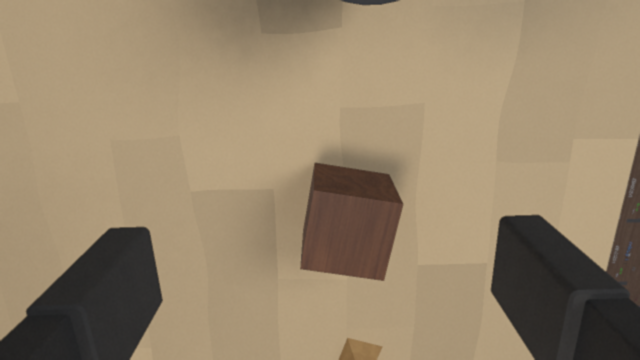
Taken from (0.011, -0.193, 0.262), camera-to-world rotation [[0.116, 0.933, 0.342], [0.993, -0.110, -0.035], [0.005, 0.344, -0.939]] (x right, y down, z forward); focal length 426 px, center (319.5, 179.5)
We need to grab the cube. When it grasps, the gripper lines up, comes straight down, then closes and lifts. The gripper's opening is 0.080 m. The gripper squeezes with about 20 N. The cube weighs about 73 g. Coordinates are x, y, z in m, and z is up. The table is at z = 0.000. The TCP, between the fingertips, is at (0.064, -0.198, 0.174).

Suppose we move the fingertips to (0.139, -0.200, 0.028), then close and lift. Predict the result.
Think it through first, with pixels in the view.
Open fingertips: (266, 244) and (395, 241)
Their height above the table: 0.028 m
Way in: clear.
The fingers overlap it by 0.021 m from their tips.
Width at the pads: 0.053 m
Once gripped, the pads press on it about 5° from head-on.
Weight: about 73 g
Center of mass: (347, 218), 0.016 m horizontally from the middle of where it's gripped
The pads can hold that.
Answer: It's held firmly, and lifts cleanly.

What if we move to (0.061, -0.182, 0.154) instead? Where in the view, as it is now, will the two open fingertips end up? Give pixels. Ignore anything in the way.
(237, 213) and (525, 204)

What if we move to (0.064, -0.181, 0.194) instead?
(208, 312) and (625, 299)

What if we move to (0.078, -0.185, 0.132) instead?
(247, 232) and (482, 225)

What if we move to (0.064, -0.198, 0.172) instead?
(160, 261) and (490, 251)

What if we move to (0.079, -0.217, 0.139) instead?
(150, 254) and (393, 247)

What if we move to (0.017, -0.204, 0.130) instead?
(149, 53) and (417, 44)

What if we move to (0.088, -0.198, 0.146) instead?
(206, 283) and (458, 276)
